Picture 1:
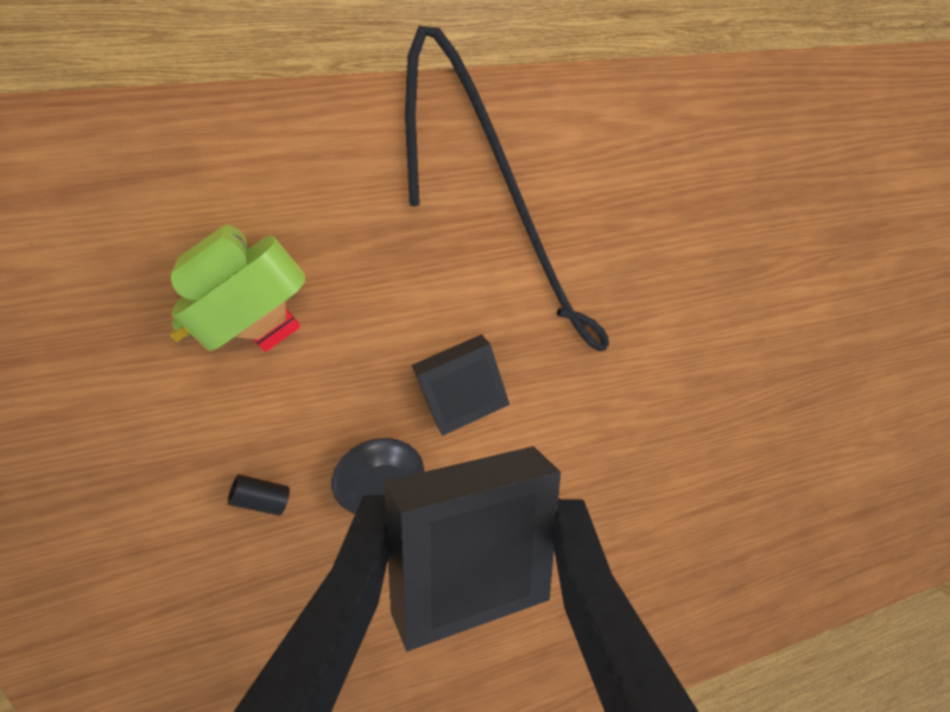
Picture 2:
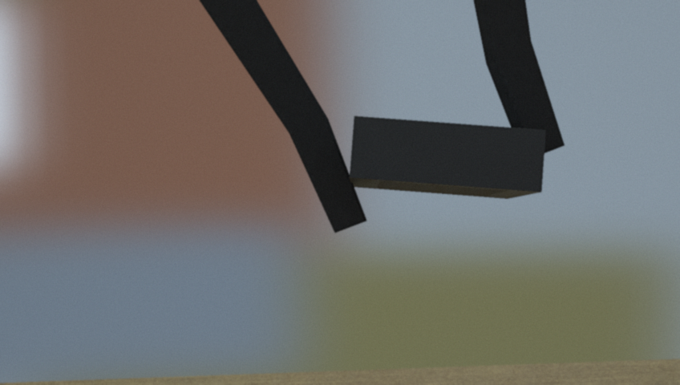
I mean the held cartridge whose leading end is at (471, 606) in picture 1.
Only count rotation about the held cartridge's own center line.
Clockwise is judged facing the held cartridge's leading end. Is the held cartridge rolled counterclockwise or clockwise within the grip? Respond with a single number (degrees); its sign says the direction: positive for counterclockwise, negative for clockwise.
-25
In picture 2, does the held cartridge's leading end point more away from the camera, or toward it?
toward
